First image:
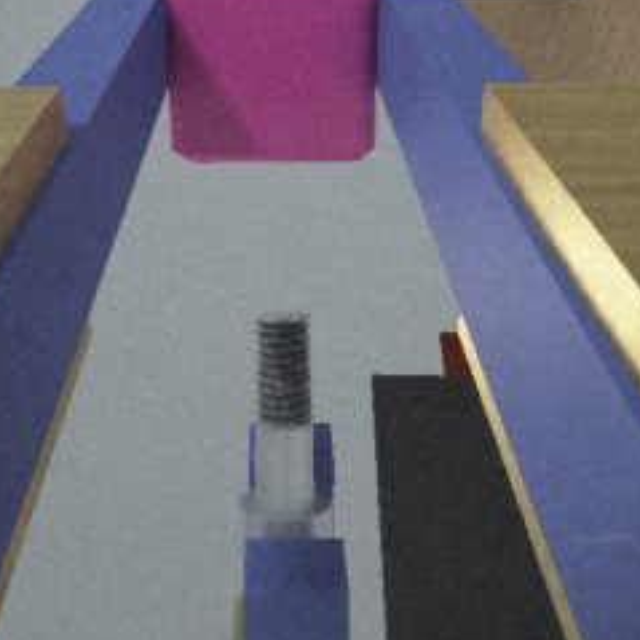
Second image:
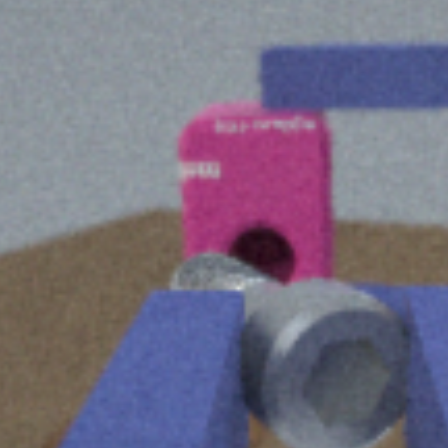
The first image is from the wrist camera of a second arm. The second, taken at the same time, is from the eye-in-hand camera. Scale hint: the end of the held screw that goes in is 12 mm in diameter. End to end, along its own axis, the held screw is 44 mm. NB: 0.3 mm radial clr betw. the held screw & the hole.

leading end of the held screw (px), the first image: (282, 313)
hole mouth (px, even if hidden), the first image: (308, 141)
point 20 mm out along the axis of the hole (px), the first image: (308, 237)
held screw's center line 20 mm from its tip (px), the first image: (284, 417)
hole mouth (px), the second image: (260, 263)
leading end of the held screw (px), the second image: (208, 291)
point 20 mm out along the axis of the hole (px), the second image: (254, 291)
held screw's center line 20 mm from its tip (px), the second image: (260, 326)
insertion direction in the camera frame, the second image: [0.01, -0.37, 0.93]
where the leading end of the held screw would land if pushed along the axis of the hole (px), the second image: (229, 235)
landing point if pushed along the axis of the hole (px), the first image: (281, 132)
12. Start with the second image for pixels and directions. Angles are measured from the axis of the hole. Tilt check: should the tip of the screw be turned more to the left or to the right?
right
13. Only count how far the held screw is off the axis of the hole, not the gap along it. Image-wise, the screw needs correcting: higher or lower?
Lower
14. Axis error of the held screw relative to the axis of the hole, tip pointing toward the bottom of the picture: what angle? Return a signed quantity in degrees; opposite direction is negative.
0
